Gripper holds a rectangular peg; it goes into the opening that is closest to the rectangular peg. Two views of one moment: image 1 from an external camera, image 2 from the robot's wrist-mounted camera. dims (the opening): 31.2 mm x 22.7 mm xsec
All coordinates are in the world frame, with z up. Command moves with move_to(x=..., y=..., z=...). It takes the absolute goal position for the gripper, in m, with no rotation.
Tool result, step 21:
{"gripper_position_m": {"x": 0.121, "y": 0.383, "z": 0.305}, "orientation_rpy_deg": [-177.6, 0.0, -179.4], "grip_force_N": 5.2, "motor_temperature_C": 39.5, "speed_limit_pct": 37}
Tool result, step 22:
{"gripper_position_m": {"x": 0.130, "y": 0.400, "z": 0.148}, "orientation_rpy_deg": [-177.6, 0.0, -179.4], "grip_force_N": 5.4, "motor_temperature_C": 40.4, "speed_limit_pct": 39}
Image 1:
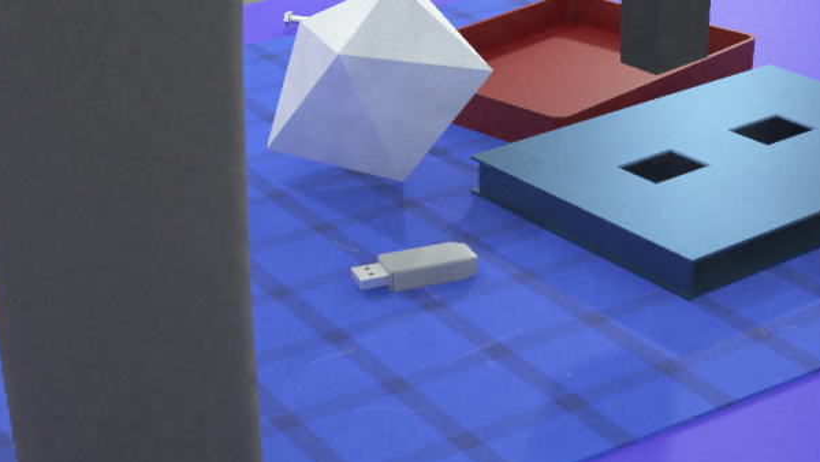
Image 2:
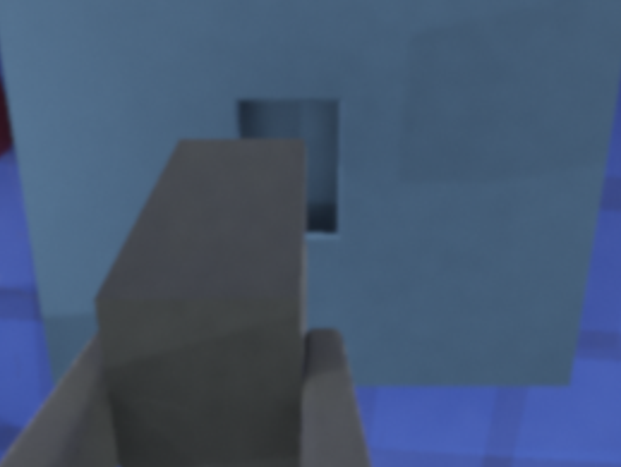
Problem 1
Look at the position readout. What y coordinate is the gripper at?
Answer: 0.400
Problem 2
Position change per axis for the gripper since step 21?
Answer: {"x": 0.009, "y": 0.017, "z": -0.157}
